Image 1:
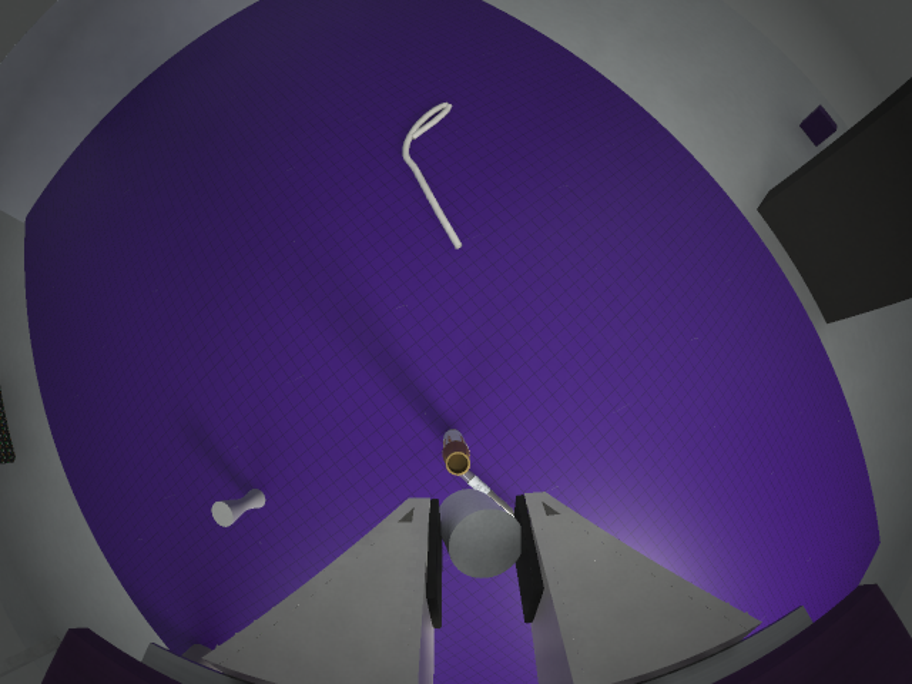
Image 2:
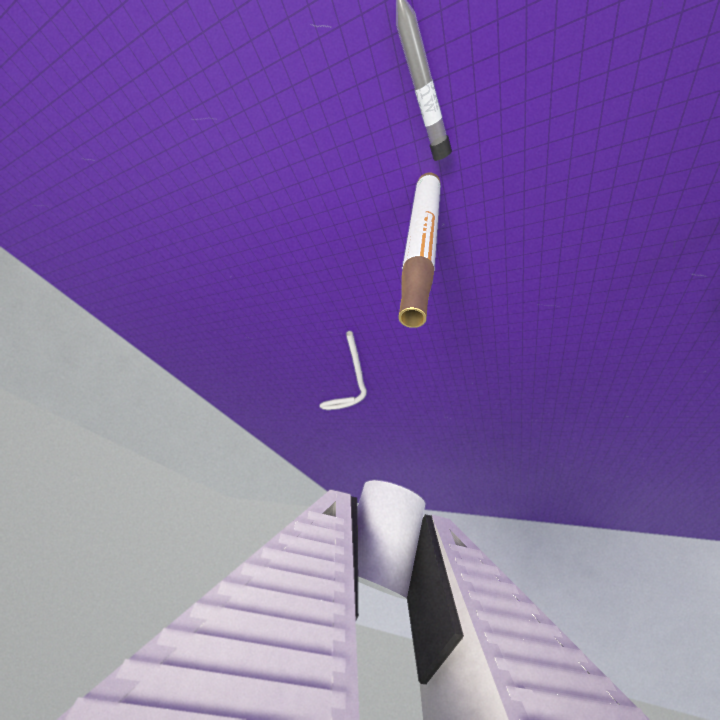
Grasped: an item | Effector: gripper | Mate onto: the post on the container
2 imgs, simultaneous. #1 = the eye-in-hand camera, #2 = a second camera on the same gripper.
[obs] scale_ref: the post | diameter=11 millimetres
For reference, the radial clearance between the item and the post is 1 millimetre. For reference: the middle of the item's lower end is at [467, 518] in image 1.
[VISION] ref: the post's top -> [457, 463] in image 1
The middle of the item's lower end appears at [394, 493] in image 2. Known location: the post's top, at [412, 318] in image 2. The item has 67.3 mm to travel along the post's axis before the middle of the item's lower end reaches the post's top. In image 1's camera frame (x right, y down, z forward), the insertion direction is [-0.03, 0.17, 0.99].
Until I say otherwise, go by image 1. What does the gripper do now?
Swing the item's tail end 8° to the left, pivoting on its leading end. Shift the item 0.0032 m toward the top of the picture. Then guide it straight on.
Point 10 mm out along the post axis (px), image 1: [458, 467]
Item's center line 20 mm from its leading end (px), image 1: [487, 544]
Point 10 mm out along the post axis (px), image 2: [410, 337]
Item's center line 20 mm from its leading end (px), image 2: [371, 583]
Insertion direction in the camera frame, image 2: [0.18, -0.78, 0.59]
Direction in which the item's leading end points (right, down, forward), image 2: [0.32, -0.74, 0.59]
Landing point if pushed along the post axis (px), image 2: [415, 312]
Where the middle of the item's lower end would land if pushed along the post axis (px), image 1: [458, 470]

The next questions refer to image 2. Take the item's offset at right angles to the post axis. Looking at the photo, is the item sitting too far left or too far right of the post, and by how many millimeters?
Too far right, 0.9 mm
